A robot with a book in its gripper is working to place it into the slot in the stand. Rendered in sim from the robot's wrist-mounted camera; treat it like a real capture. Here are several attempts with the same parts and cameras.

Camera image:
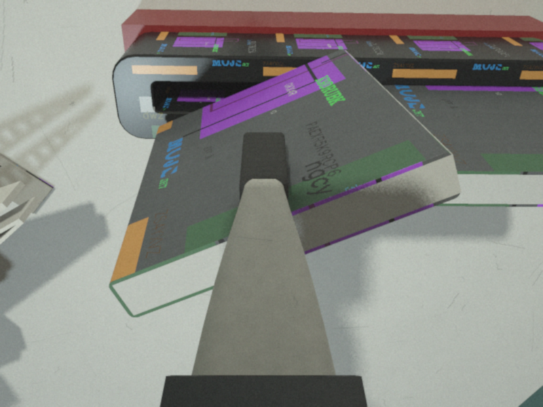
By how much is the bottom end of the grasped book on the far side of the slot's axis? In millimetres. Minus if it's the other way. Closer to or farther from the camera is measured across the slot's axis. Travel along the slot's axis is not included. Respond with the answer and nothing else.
0.0

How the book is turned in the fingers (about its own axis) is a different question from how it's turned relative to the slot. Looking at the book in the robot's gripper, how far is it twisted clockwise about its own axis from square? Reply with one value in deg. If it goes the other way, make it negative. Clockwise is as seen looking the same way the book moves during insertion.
-21.8

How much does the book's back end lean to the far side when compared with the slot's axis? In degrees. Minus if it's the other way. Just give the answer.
-3.5

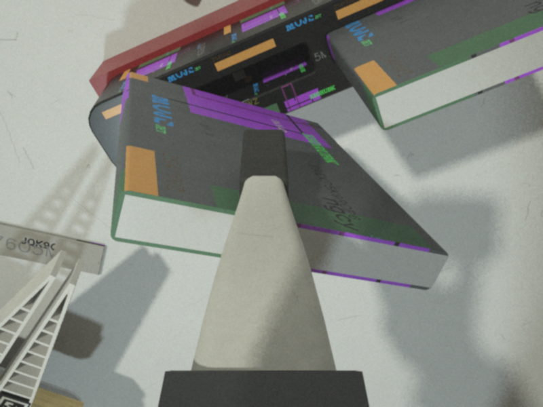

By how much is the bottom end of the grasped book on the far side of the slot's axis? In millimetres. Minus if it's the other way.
3.6

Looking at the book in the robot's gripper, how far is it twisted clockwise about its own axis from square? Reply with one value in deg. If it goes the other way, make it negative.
20.1

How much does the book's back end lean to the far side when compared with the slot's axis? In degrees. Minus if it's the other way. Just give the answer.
-4.0

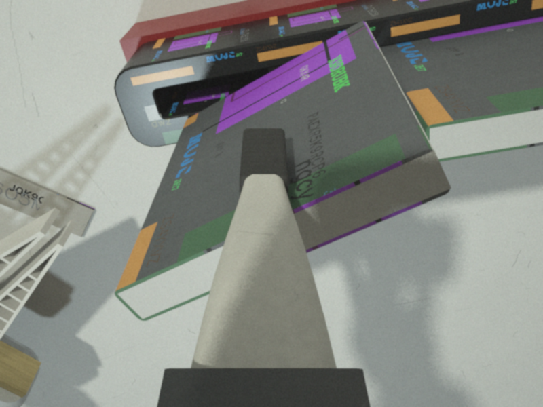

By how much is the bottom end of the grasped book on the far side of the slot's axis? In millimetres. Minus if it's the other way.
-1.7

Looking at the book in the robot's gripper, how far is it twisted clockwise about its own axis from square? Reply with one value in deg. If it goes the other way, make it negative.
-30.6

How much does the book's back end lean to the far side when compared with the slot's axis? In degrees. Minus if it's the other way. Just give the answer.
0.3

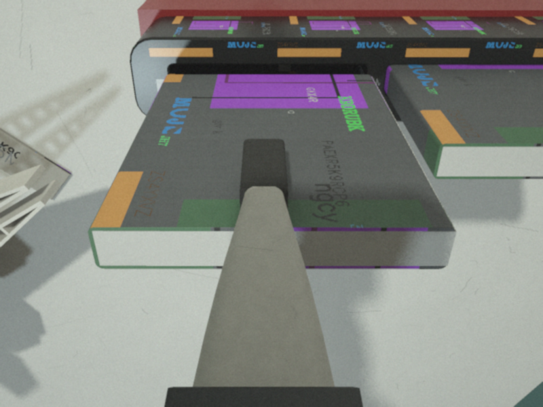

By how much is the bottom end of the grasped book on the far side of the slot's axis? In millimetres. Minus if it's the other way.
0.0

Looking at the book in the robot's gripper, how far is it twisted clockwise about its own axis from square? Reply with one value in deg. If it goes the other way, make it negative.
0.0

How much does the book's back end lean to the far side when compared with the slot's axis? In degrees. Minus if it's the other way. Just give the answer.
0.0

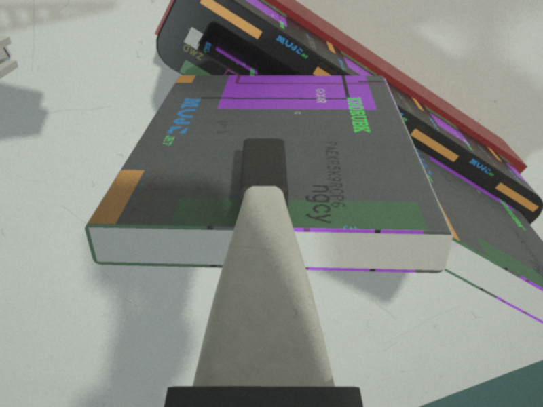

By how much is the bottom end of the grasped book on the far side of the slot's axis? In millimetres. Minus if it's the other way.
-2.9

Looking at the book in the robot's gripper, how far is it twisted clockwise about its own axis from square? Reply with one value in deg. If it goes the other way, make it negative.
-1.1

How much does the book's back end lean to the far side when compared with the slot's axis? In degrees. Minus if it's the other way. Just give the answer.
-0.6

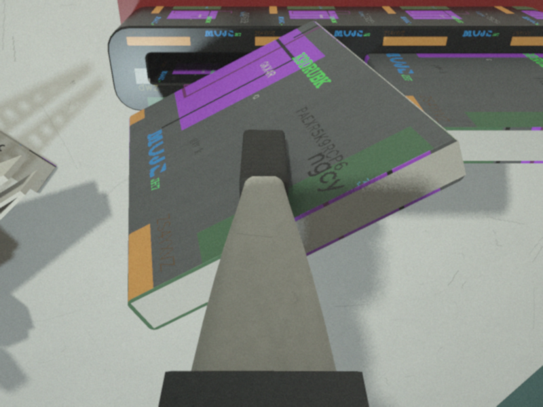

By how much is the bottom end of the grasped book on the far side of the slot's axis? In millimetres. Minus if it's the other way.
1.6

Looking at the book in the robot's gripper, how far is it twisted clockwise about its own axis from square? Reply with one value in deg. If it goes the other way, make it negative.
-24.3

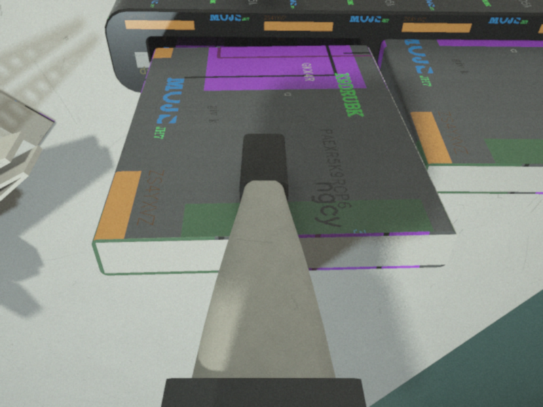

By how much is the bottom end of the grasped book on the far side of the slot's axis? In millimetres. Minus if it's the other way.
0.7

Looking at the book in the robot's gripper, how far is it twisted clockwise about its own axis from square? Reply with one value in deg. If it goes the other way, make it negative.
-0.3

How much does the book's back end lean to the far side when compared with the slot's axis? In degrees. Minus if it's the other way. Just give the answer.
-5.2

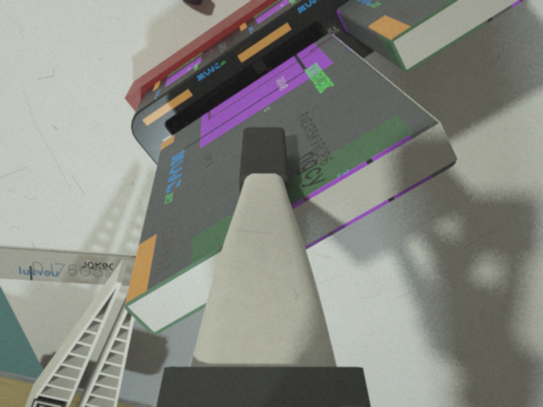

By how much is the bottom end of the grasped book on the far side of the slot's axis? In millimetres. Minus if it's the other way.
0.0

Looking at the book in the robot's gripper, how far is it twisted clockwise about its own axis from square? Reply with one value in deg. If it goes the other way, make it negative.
-31.7

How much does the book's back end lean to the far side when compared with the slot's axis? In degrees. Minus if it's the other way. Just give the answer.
0.4
